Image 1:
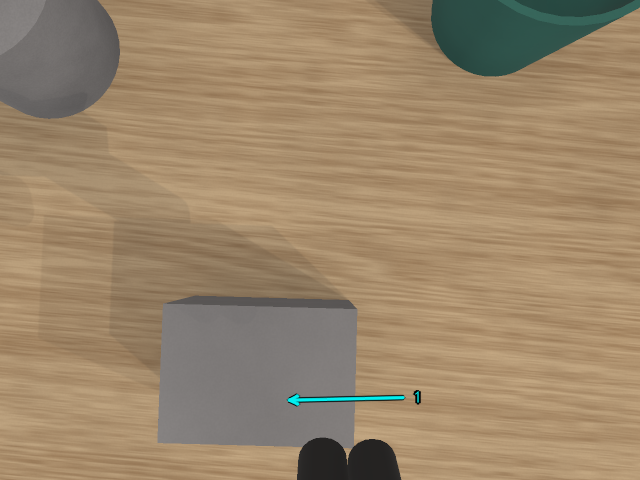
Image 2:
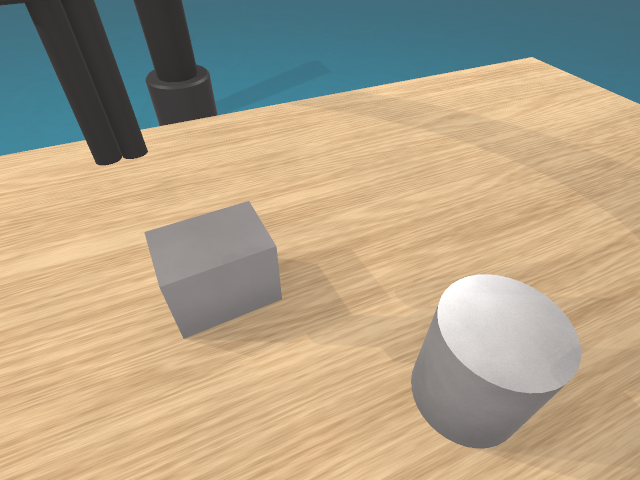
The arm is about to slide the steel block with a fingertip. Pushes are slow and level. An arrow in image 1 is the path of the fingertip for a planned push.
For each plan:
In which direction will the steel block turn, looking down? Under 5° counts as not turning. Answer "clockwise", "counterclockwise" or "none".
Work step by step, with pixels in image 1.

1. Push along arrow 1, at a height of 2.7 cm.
Center of mass: (264, 362)
Path: (403, 397) to (289, 400)
Looking along the push, its line passes 1.7 cm left of the center of mass.
Pushing on the left turns it clockwise.
Answer: clockwise
